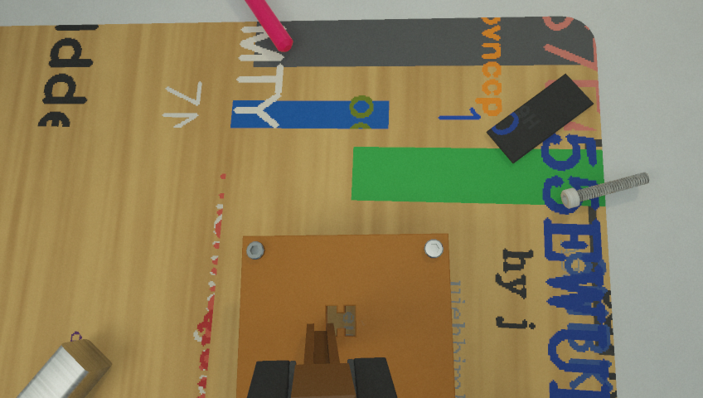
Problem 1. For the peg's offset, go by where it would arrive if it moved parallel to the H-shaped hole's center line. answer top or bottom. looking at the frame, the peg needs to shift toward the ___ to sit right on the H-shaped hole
top
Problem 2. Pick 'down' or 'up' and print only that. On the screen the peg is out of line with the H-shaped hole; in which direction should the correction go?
up
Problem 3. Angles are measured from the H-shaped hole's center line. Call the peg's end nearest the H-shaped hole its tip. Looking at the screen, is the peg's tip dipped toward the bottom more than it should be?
No
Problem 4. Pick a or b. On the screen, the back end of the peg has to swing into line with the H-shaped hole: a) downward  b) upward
b
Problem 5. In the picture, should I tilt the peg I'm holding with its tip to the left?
No
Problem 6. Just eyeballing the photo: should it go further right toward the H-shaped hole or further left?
It should go further right.
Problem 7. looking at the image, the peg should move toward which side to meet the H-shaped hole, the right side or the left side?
the right side
